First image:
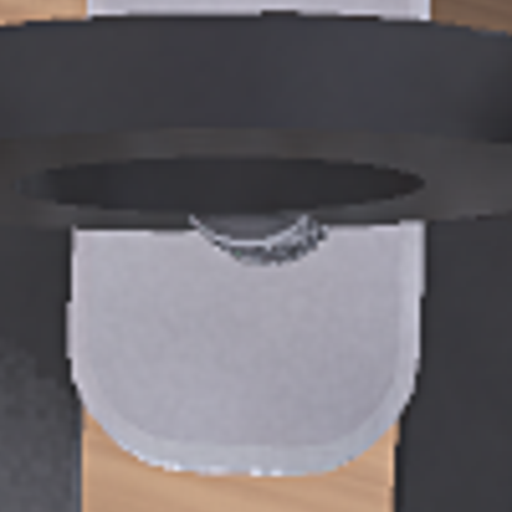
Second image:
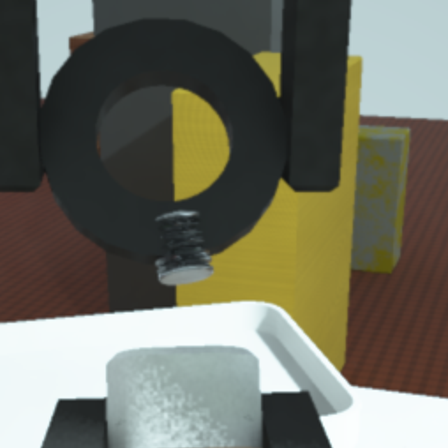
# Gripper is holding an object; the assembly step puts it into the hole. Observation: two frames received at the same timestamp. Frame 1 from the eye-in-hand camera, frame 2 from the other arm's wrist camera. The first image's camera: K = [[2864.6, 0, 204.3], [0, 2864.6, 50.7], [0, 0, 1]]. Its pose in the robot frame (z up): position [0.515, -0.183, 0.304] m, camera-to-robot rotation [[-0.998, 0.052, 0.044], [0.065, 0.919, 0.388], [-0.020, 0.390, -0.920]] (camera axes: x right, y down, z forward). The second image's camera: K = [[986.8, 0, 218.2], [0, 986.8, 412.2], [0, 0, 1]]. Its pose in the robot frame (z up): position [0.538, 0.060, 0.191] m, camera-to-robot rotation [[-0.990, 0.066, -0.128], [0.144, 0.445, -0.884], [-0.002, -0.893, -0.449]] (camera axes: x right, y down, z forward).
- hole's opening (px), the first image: (266, 192)
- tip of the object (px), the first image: (268, 191)
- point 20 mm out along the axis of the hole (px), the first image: (270, 152)
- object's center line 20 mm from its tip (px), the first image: (228, 146)
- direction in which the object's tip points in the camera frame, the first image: [0.14, 0.18, 0.97]
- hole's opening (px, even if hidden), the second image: (189, 364)
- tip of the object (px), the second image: (186, 277)
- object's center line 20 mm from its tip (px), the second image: (168, 166)
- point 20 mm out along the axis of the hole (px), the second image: (185, 251)
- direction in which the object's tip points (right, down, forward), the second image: [0.17, 0.98, -0.10]
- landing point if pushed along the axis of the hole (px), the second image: (189, 362)
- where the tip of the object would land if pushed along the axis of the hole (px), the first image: (265, 218)
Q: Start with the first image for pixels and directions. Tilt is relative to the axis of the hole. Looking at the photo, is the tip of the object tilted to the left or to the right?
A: To the right.
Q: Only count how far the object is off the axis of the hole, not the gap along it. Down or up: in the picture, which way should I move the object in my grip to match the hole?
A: up
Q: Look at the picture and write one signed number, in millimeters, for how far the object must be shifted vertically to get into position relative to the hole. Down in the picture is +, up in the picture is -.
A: -1.8 mm
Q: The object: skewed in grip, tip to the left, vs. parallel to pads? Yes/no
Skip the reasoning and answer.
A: no
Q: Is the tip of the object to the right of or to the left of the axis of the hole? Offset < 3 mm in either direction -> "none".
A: none
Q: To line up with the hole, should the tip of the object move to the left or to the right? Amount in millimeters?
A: 0.1 mm right
